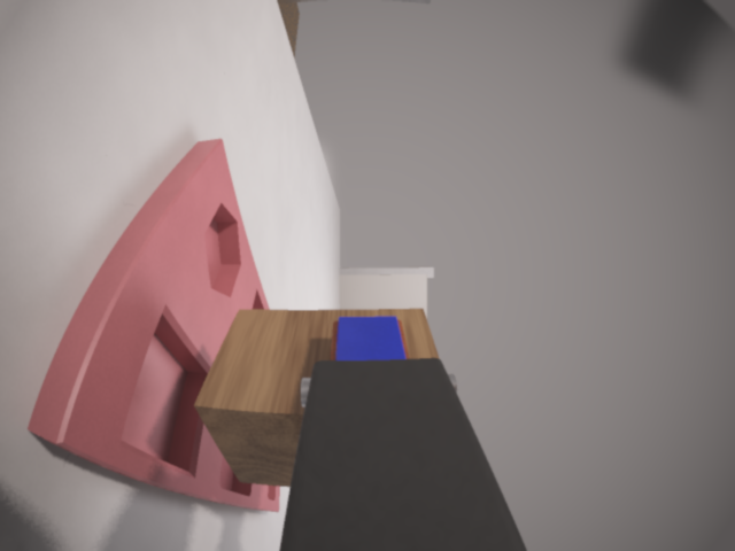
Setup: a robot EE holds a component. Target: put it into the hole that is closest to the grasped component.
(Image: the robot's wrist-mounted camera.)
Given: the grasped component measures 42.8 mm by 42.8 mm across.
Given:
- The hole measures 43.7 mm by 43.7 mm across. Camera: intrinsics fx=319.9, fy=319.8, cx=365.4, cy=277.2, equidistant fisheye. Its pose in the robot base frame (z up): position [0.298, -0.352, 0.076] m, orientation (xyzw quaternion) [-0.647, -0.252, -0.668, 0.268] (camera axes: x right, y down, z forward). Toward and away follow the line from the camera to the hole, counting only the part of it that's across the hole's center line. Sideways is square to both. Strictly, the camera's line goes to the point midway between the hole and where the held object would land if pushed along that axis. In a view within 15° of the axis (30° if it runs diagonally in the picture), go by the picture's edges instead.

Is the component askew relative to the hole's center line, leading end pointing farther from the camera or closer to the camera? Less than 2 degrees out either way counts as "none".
none

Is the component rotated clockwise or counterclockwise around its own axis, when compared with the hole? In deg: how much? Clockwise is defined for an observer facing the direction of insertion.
18.3 degrees clockwise

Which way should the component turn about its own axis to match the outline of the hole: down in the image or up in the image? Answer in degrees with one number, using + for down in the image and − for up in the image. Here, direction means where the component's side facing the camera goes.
18.3

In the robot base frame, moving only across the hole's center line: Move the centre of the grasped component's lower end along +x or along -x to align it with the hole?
-x

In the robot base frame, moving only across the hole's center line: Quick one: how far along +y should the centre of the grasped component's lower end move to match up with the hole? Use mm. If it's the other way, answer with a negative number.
-4.1

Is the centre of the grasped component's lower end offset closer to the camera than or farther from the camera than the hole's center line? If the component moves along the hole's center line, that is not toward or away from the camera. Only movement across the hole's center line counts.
farther

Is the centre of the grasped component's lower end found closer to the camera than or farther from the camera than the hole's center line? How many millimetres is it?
2.6 mm farther

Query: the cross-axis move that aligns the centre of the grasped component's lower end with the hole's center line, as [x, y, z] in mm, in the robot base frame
[-1.3, -4.1, 0.0]

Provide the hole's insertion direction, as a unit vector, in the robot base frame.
[0.00, 0.00, -1.00]

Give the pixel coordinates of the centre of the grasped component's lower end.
[236, 397]

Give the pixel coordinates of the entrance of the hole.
[177, 400]

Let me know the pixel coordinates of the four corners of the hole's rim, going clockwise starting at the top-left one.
[166, 312], [212, 374], [193, 473], [125, 440]

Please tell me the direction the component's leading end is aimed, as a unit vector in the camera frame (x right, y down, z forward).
[-1.00, 0.01, -0.04]

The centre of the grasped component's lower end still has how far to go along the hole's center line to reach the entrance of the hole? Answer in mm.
21.7 mm

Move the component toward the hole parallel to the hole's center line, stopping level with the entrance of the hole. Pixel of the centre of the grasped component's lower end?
[181, 391]
